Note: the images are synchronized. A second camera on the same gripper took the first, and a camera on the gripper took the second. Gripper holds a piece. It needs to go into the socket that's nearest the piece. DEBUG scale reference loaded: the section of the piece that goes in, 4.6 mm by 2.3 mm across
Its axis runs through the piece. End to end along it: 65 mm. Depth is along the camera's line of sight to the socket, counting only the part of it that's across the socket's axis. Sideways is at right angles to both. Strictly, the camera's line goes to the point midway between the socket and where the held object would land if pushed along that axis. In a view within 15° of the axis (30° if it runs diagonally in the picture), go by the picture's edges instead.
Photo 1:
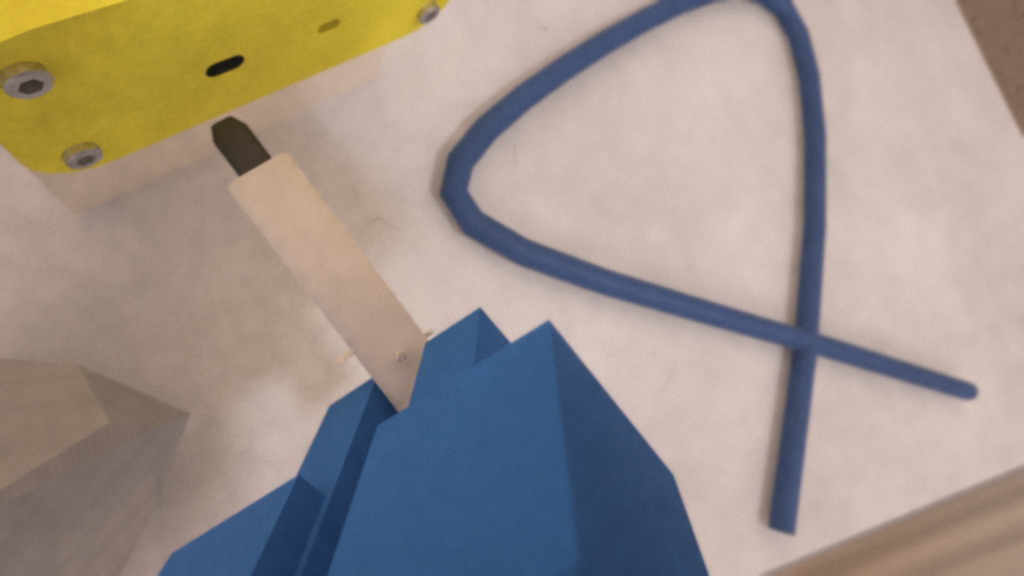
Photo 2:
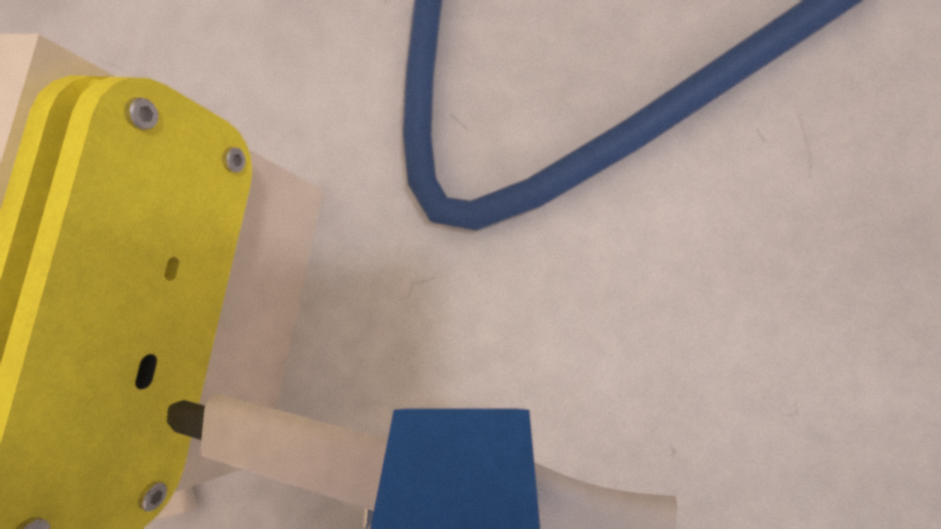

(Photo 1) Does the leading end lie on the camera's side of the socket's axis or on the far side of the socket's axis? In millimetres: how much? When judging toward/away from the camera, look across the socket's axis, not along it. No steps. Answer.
camera's side, 1.3 mm
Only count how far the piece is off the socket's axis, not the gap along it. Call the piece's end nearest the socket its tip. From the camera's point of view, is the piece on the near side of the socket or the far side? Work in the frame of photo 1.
The near side.
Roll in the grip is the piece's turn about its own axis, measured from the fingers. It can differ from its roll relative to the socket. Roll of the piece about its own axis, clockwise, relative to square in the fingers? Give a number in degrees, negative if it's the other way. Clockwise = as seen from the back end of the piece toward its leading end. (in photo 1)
+32
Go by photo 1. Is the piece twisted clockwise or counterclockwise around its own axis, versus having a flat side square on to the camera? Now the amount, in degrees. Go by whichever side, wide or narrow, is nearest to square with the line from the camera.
clockwise, 3°
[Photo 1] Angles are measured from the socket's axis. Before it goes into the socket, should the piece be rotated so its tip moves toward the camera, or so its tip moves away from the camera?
It should be rotated so its tip moves toward the camera.
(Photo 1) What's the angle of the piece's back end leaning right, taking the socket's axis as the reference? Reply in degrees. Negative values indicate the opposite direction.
+1
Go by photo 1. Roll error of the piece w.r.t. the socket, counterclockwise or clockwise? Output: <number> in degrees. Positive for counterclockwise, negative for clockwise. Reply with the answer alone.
+9
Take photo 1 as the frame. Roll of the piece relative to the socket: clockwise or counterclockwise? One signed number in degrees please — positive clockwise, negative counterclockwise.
-9
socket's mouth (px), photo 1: (225, 66)
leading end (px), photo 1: (222, 122)
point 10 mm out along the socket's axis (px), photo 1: (273, 132)
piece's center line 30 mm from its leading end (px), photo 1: (369, 317)
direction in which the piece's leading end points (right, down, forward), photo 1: [-0.59, -0.80, -0.06]
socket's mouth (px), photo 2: (146, 371)
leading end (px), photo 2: (171, 413)
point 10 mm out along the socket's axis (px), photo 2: (201, 385)
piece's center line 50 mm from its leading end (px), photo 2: (519, 515)
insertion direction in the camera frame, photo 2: [-0.95, -0.14, 0.29]
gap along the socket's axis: 6.4 mm
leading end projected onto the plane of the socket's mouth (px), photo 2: (137, 403)
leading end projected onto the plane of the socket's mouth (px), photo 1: (189, 79)
